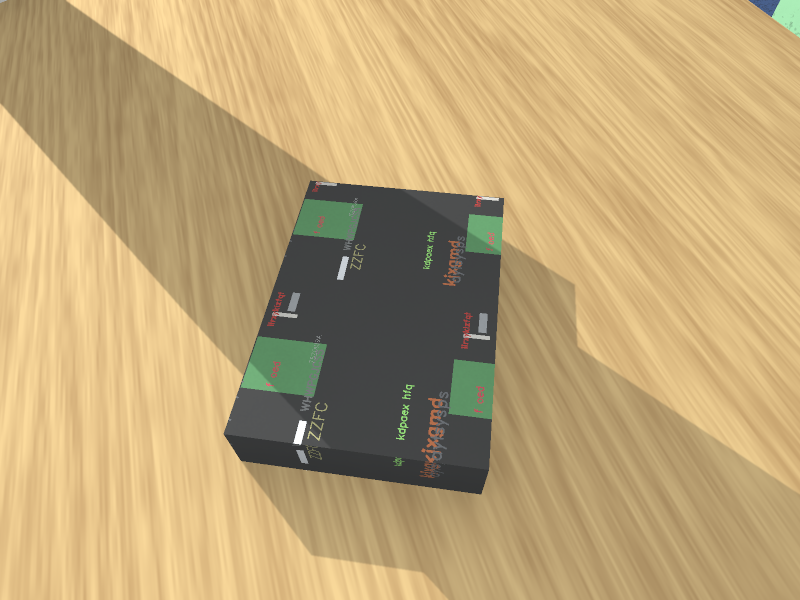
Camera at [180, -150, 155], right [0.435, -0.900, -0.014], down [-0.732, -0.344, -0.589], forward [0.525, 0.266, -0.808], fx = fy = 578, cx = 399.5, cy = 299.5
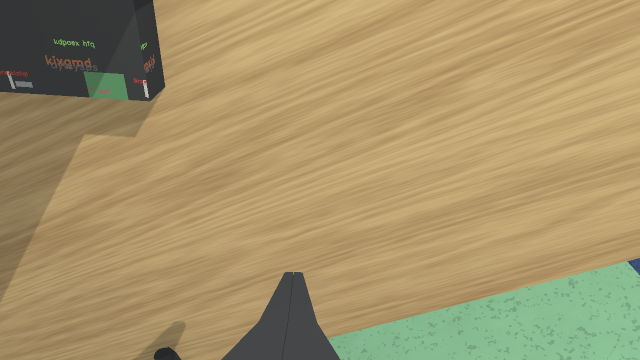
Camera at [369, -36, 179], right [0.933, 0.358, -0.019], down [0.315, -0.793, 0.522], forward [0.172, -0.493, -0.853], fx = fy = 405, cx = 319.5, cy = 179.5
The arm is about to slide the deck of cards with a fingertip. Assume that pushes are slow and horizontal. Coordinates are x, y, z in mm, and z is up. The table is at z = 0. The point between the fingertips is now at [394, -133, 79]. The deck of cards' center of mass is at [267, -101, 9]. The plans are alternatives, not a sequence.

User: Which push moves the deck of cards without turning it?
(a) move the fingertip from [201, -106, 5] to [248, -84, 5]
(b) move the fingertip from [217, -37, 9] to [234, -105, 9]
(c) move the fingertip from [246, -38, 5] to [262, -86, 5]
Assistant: (c)
